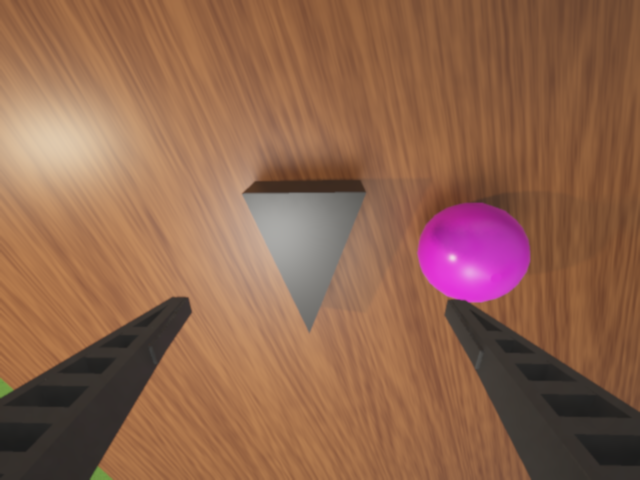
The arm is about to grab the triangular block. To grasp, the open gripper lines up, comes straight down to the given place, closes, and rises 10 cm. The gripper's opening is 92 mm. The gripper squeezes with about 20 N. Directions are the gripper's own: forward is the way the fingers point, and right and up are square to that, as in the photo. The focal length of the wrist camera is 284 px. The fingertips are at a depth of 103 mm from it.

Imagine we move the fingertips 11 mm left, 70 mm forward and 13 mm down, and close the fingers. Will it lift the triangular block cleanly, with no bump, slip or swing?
No.

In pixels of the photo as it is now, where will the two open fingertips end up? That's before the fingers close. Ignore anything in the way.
[227, 251] and [378, 251]

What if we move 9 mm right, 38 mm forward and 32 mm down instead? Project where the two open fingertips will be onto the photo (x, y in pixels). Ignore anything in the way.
[250, 309] and [425, 311]

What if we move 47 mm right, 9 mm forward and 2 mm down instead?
[320, 295] and [559, 297]

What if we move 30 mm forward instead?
[219, 264] and [420, 266]

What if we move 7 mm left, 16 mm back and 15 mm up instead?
[135, 297] and [451, 299]

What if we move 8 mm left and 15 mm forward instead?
[187, 281] and [411, 283]

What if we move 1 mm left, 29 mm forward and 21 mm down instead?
[223, 302] and [413, 304]

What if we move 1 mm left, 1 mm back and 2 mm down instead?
[188, 312] and [443, 315]

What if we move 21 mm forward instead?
[212, 274] and [426, 276]
